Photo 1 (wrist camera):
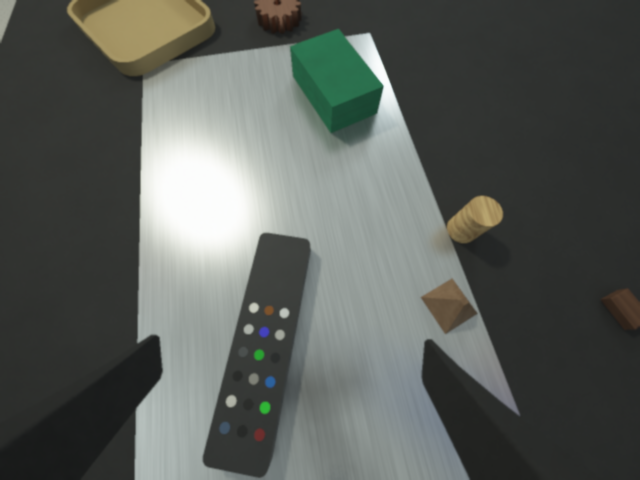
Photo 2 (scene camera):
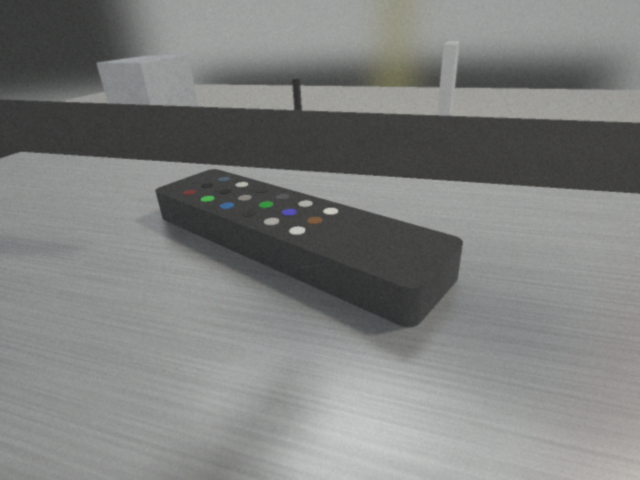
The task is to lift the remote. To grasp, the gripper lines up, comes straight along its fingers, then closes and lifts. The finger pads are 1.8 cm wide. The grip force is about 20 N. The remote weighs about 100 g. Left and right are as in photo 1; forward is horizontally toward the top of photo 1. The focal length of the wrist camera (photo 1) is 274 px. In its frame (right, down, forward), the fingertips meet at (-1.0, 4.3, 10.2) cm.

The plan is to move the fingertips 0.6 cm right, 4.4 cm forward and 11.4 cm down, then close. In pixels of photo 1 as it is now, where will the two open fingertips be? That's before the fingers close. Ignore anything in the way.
(255, 289) and (373, 291)

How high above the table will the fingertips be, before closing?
1.0 cm

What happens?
A finger hits the remote on the way in.
